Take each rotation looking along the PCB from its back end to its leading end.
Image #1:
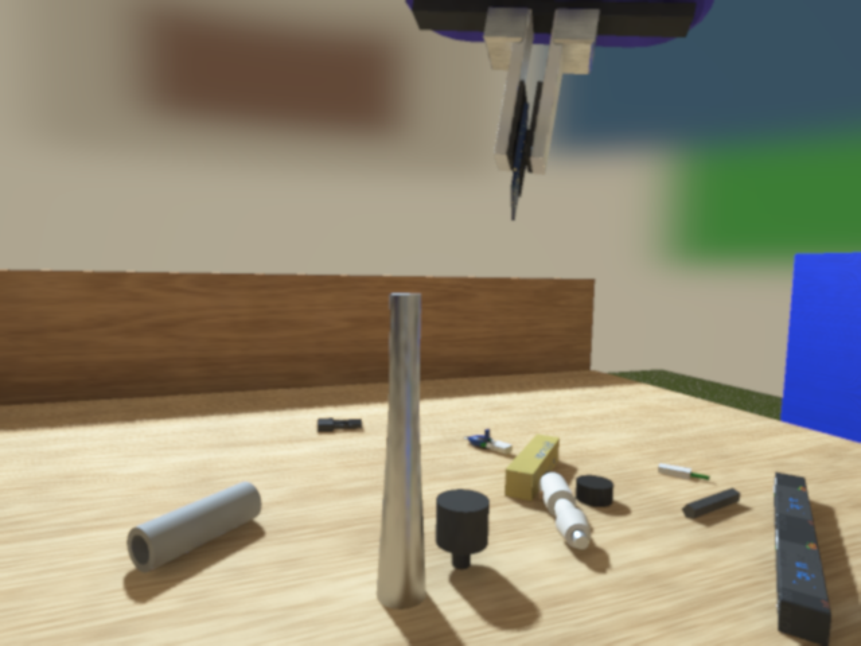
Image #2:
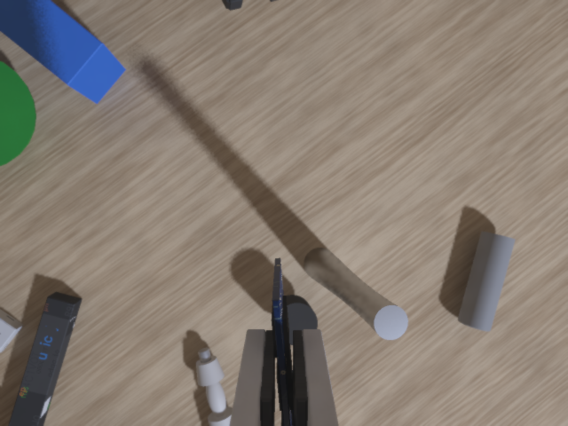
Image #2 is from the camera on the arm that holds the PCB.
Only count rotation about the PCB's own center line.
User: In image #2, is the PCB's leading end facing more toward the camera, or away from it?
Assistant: Away
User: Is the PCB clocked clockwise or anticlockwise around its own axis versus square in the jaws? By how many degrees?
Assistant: Anticlockwise, 5 degrees
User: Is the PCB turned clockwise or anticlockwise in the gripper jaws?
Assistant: Anticlockwise
